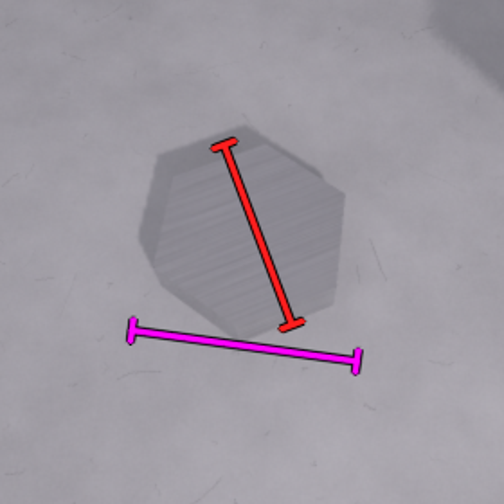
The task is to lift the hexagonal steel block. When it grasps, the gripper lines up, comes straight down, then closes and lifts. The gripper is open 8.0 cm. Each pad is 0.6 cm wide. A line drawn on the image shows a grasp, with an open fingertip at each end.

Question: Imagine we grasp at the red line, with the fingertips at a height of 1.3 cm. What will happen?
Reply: It's held firmly, and lifts cleanly.
